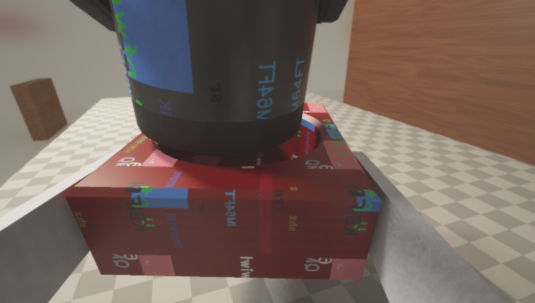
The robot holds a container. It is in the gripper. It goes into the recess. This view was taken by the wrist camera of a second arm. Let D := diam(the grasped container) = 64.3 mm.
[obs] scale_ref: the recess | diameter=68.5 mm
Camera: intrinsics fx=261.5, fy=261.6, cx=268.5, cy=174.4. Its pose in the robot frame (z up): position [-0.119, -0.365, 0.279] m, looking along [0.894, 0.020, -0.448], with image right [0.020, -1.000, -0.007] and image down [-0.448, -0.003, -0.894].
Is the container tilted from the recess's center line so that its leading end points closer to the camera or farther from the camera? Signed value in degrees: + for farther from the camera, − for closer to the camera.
5
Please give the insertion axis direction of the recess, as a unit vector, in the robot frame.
[0.06, 0.01, -1.00]
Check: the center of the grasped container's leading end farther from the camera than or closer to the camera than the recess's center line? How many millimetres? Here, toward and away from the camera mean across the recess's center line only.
Closer, 1.2 mm
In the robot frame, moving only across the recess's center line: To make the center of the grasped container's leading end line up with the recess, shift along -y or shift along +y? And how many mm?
-y, 7.2 mm
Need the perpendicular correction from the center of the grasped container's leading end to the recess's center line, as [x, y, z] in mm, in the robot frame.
[2.4, -7.2, 0.0]
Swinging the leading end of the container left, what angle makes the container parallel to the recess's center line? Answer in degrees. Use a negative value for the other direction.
-3
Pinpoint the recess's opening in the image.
[241, 127]
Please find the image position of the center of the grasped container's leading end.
[223, 119]
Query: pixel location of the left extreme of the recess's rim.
[158, 130]
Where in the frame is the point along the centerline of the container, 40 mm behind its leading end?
[220, 4]
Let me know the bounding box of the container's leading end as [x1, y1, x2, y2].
[144, 95, 295, 156]
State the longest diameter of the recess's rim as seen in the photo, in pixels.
165 px
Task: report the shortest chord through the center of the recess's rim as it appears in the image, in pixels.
58 px
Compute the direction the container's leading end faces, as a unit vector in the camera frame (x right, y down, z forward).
[-0.07, 0.82, 0.57]
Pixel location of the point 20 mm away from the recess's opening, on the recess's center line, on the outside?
[239, 78]
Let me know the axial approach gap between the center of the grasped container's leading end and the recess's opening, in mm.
4.2 mm
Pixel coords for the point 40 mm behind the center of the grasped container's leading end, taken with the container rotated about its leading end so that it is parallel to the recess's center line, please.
[213, 4]
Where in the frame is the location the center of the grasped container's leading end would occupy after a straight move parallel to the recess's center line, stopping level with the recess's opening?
[223, 128]
